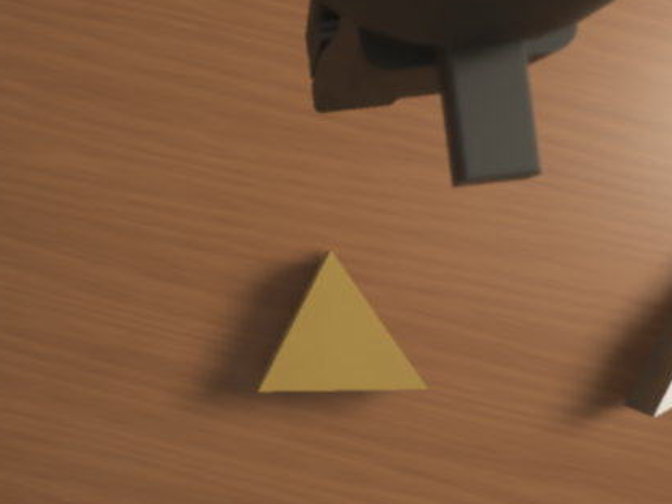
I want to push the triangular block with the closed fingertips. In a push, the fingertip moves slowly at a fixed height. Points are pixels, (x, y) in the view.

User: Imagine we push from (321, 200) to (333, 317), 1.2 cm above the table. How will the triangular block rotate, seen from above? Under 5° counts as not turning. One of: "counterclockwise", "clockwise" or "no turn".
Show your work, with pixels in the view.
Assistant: In the view, it goes mostly down.
The center of mass is at (336, 340).
The push's line passes through the center of mass.
Pushing down, through the center of mass, slides it with almost no turn.
Answer: no turn
